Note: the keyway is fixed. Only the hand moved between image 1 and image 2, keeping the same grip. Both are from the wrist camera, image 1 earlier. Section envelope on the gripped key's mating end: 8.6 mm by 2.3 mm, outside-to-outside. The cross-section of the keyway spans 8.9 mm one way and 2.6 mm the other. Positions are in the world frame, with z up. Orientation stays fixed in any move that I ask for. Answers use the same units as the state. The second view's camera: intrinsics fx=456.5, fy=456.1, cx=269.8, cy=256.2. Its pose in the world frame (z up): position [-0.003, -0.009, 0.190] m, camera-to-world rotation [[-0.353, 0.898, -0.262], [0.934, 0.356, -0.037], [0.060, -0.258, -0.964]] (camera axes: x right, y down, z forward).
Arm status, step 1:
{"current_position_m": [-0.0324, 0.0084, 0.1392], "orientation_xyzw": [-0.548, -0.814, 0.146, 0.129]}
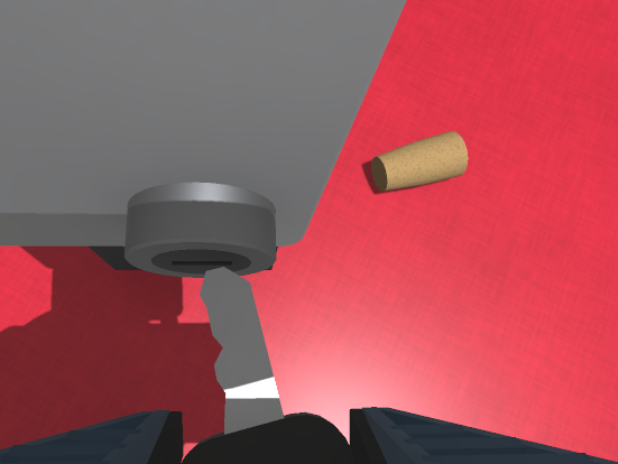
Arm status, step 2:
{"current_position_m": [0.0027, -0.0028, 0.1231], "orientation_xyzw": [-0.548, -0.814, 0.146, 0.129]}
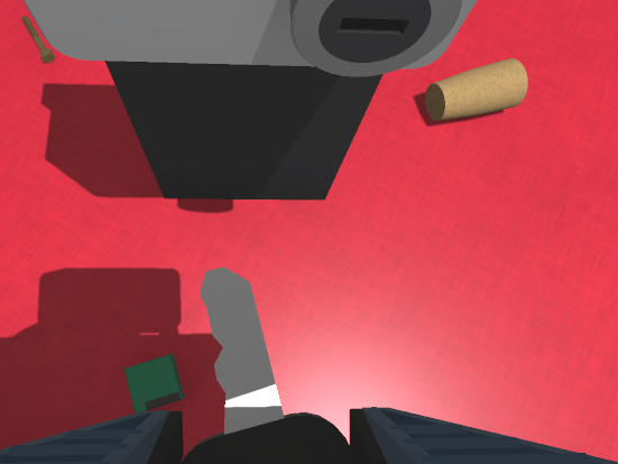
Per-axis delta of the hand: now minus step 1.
[0.0351, -0.0112, -0.0161]
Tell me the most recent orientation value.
[-0.548, -0.814, 0.146, 0.129]
